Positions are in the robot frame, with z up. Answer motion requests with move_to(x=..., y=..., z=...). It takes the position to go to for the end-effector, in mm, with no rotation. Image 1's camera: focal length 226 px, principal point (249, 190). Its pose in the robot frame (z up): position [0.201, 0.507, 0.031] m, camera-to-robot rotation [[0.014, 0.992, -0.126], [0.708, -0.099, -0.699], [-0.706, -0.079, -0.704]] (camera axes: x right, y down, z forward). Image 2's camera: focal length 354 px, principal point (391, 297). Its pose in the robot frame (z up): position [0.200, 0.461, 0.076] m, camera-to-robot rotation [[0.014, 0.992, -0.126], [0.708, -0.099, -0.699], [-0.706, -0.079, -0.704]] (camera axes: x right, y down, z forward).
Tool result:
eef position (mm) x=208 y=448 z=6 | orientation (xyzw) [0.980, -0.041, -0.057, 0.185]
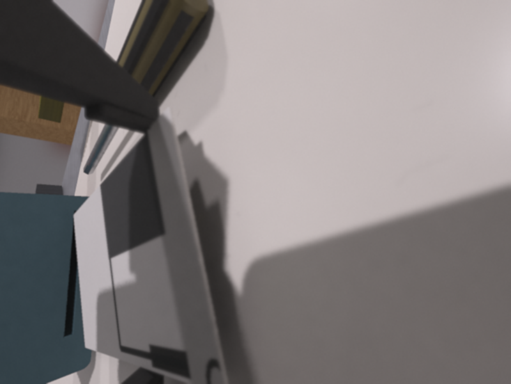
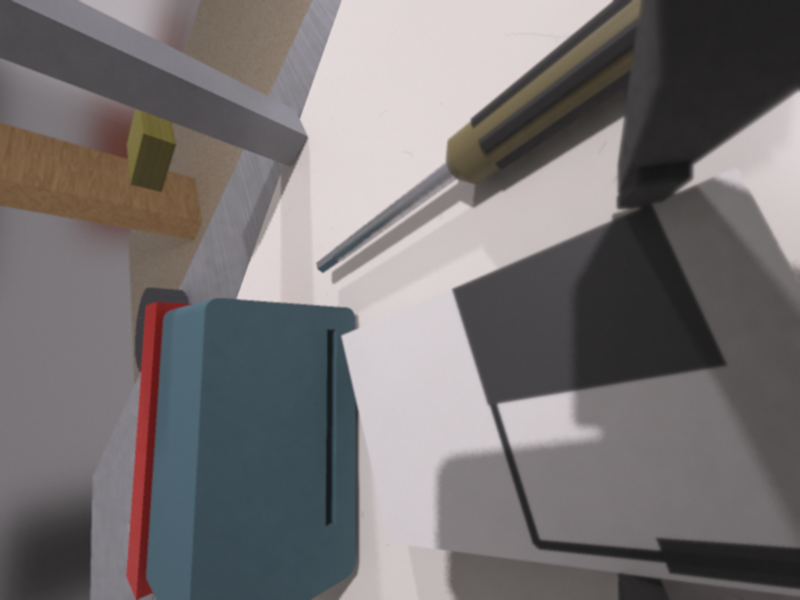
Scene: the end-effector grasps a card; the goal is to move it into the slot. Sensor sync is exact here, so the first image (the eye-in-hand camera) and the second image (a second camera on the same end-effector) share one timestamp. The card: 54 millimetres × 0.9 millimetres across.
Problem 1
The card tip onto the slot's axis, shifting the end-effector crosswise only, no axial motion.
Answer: move_to(x=208, y=448, z=6)

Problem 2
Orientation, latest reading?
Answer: [0.980, -0.041, -0.057, 0.185]
